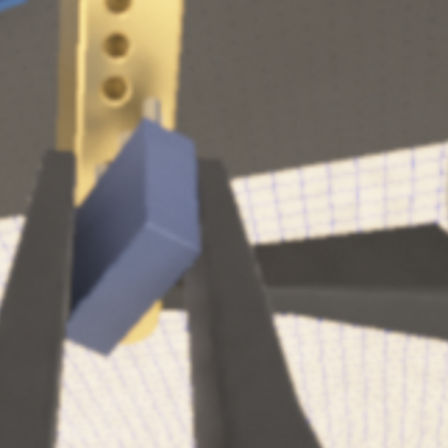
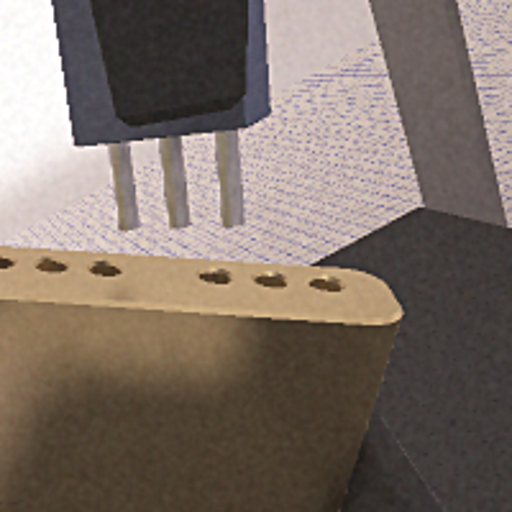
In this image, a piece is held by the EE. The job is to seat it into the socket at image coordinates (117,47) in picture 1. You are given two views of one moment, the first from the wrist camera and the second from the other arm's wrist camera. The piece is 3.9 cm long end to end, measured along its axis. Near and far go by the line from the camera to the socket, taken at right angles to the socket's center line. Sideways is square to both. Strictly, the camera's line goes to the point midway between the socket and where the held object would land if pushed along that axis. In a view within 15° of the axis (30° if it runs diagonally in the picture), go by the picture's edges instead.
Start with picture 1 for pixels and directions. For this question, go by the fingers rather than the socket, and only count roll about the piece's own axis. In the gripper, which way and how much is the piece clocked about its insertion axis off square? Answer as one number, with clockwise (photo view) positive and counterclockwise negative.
28°
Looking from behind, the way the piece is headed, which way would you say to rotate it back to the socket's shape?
Counterclockwise.
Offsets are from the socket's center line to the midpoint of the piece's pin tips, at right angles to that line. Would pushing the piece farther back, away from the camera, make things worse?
Yes
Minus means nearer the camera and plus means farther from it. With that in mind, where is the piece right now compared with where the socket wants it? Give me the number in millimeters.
+13 mm
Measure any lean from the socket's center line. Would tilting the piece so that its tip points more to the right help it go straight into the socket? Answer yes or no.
no
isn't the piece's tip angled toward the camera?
yes
